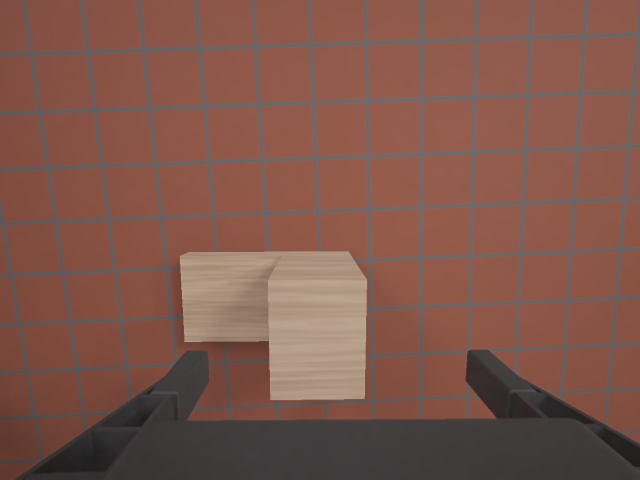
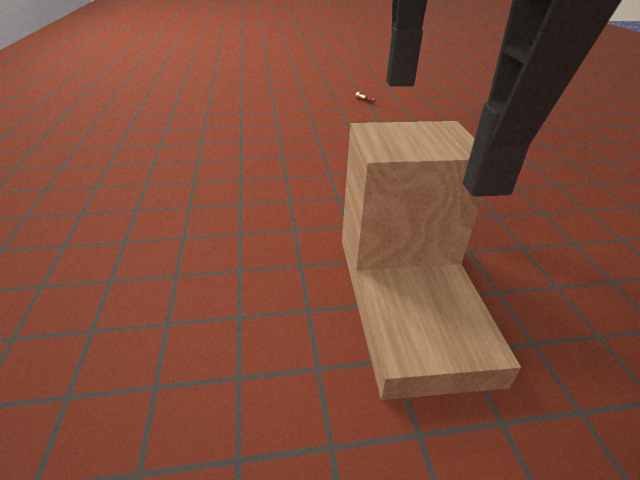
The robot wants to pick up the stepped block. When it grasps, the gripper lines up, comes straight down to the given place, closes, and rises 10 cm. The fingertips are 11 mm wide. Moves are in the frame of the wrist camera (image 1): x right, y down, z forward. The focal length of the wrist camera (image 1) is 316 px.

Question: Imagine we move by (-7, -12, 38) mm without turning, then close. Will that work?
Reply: Yes

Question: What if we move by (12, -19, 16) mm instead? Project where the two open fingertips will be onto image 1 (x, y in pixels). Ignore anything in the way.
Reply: (247, 310) and (474, 310)

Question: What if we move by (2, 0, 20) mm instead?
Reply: (229, 349) and (451, 348)

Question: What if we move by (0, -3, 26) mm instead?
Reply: (228, 339) and (440, 338)

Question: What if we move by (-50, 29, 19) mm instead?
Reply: (113, 414) and (338, 413)
